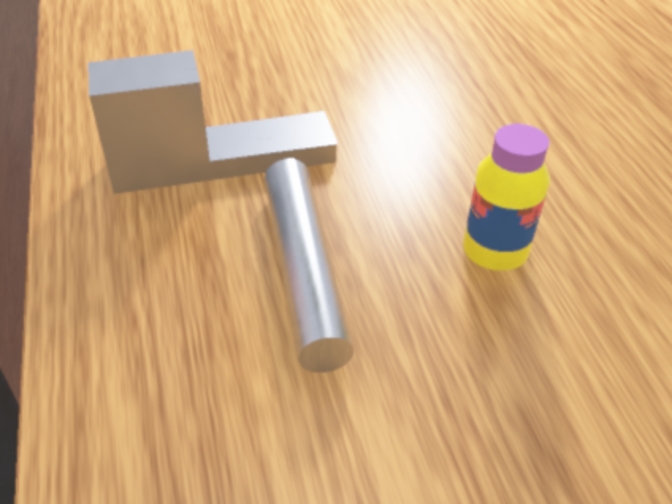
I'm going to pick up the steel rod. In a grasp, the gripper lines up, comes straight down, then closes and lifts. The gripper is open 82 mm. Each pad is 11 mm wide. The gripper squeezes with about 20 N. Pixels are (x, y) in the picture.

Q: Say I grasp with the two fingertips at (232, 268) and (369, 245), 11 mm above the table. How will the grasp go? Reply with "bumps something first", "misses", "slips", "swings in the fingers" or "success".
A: success
